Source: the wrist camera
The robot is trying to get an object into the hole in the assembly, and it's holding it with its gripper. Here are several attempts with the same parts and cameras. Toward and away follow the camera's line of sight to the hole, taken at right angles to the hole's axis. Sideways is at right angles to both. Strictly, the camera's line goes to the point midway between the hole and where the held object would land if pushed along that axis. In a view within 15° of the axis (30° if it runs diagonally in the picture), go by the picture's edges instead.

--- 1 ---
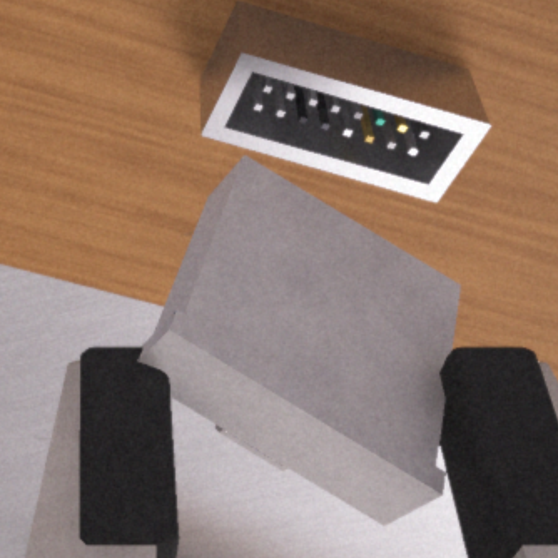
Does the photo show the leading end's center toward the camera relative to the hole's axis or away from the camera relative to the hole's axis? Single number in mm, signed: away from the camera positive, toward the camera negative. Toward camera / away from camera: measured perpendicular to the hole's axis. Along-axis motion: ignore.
1.5
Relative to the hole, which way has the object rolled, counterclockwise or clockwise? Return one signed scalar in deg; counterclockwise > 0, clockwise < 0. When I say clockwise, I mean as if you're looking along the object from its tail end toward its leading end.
-7
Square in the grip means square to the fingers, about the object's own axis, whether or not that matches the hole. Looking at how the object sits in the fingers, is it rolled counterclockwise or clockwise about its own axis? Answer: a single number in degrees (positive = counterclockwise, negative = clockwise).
-23
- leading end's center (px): (331, 237)

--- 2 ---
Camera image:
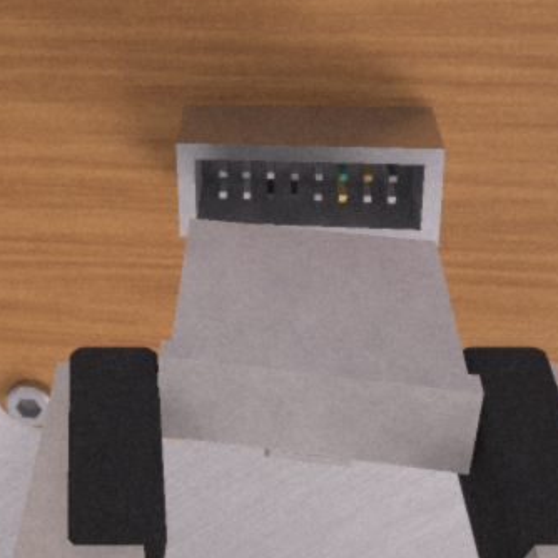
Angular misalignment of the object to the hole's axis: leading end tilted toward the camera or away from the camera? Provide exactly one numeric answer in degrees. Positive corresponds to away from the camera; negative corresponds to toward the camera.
0
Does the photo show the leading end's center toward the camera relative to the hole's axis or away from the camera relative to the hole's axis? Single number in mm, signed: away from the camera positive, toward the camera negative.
2.0
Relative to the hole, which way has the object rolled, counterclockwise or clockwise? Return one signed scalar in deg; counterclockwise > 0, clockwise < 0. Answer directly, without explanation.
-4
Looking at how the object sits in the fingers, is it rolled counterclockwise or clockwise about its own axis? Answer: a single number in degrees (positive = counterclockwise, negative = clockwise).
0
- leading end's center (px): (307, 260)

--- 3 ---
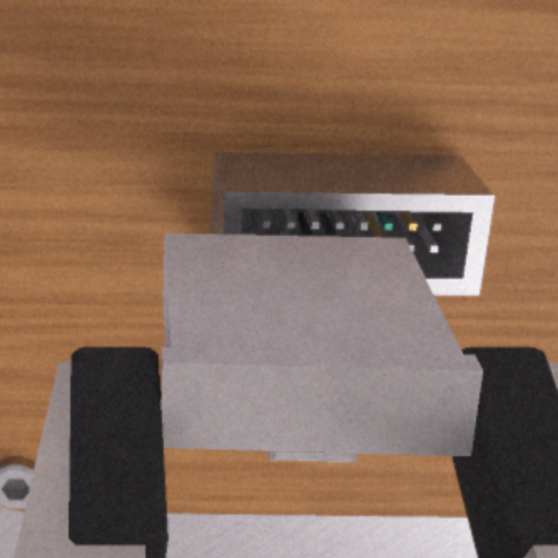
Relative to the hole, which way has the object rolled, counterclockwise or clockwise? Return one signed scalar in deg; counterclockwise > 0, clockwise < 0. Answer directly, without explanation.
1
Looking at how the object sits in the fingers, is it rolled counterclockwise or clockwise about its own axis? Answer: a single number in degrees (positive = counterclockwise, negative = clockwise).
0
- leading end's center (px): (281, 268)

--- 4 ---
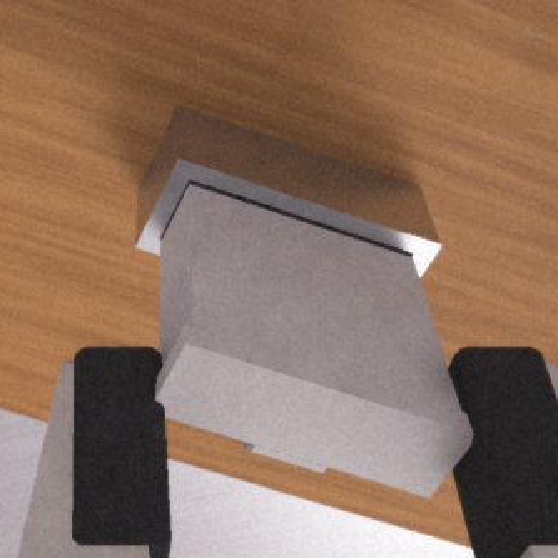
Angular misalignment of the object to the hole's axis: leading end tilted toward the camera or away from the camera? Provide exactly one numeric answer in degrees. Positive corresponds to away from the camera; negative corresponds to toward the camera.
0
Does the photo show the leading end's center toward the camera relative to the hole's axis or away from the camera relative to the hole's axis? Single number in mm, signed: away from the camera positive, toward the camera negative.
0.1
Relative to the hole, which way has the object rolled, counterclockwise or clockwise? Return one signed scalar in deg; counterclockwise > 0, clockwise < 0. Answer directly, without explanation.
0
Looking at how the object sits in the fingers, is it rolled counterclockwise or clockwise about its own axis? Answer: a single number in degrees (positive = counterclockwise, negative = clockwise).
-19
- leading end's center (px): (286, 248)

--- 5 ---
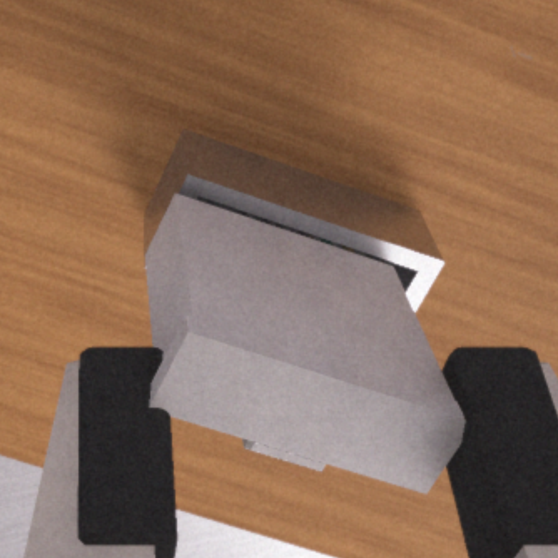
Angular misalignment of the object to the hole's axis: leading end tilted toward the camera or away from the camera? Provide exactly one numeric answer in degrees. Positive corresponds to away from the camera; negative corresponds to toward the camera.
-1
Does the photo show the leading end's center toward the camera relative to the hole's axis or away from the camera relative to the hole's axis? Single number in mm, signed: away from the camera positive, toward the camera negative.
-1.7
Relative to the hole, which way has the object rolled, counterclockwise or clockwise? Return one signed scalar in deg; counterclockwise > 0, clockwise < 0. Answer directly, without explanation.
-1
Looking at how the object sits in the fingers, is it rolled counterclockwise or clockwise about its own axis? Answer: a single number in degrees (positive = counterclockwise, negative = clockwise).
-21
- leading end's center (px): (269, 259)

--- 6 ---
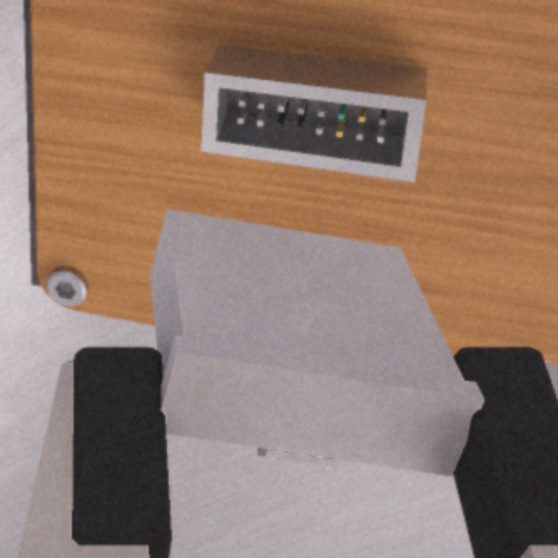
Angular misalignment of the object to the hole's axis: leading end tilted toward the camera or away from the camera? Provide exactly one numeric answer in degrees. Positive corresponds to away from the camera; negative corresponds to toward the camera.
2
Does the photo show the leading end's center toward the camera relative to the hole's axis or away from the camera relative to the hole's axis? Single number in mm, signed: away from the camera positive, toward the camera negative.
-2.1
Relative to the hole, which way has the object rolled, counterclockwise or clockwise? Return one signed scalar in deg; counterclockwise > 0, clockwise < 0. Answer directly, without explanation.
-11
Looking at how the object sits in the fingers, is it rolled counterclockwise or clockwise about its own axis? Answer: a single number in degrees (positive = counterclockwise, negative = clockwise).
-11
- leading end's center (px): (274, 259)

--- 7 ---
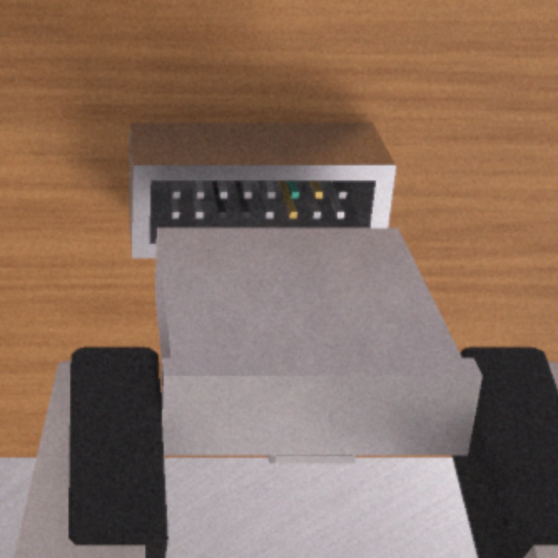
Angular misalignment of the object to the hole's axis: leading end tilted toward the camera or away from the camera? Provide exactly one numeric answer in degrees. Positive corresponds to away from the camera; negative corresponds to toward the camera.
0
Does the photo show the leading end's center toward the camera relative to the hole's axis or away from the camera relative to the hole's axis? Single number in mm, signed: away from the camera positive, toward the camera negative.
0.0
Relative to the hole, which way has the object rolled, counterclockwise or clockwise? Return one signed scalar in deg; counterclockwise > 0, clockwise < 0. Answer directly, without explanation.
0
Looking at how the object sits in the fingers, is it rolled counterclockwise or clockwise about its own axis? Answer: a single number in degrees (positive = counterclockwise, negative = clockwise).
0
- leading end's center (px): (274, 259)

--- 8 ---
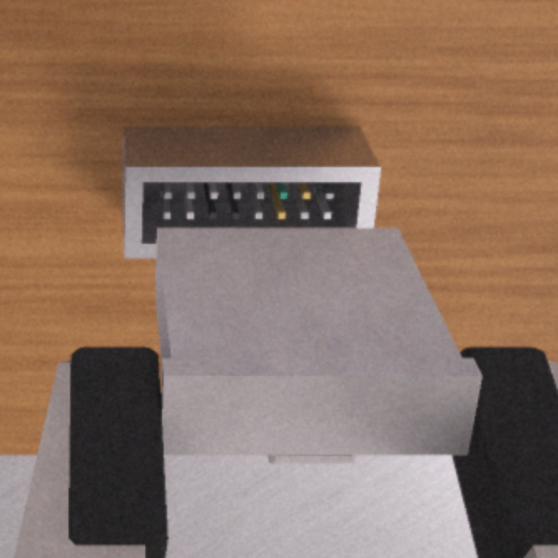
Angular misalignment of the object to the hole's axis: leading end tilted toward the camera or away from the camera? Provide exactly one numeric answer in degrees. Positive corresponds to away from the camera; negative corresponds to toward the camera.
0
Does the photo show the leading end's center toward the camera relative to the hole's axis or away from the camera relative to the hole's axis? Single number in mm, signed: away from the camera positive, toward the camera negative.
-1.4
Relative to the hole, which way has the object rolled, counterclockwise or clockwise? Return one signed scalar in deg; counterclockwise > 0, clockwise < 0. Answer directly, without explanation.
0
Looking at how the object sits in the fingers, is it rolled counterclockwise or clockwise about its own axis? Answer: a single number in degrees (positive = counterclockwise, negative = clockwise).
0
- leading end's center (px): (274, 259)
